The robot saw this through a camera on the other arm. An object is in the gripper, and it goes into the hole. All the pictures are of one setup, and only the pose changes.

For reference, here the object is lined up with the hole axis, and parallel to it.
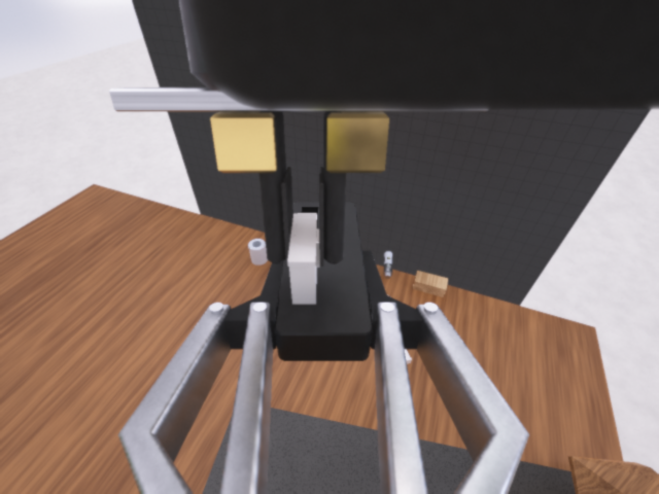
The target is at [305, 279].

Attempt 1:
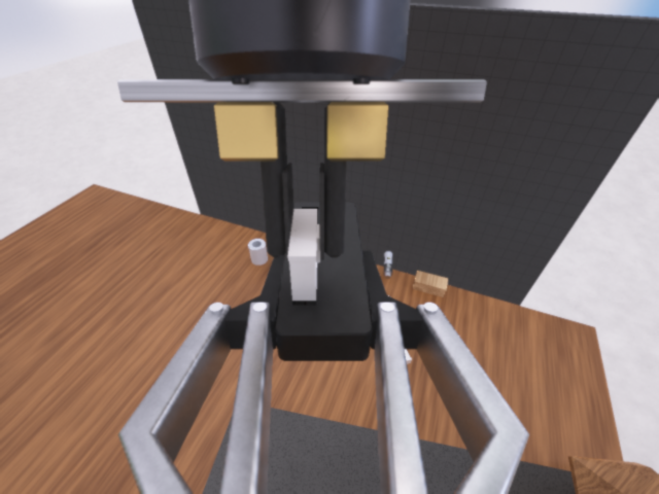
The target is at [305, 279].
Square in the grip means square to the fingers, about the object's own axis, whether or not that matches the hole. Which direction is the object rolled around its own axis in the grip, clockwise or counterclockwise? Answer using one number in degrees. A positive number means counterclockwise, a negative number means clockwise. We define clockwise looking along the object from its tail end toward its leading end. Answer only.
0
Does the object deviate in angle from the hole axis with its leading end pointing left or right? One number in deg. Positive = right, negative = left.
0
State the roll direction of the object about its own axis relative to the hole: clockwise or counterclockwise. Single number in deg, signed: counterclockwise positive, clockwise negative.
0
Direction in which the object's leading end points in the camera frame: [0.00, 0.79, 0.62]

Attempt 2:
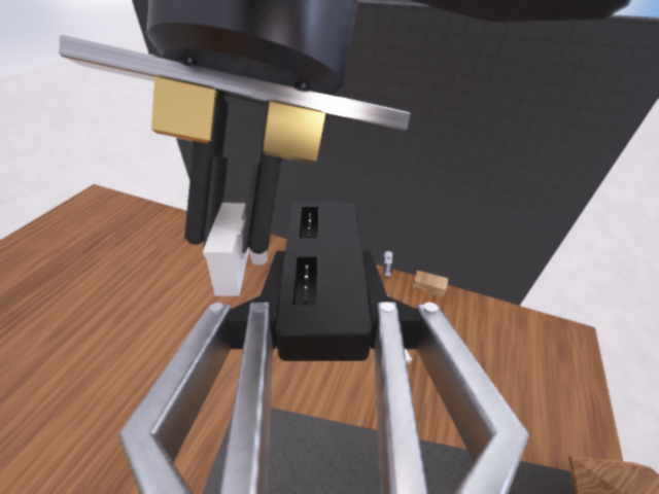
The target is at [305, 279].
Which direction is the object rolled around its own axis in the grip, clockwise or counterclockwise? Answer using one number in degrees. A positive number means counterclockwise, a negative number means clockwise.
1
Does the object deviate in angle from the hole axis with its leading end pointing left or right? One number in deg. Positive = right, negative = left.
-3
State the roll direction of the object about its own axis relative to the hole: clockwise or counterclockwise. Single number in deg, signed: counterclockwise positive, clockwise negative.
2
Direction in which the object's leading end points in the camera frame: [-0.05, 0.77, 0.64]

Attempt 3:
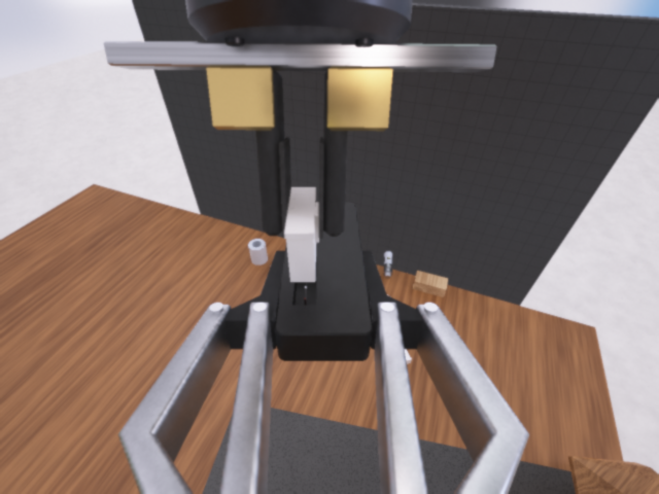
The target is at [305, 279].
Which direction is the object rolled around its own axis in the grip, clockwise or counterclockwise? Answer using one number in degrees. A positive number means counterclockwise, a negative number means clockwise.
0
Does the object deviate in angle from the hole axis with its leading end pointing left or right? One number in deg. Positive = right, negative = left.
1
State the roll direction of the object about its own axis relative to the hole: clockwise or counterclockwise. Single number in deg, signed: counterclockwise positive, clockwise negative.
0
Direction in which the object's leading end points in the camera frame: [0.01, 0.78, 0.62]
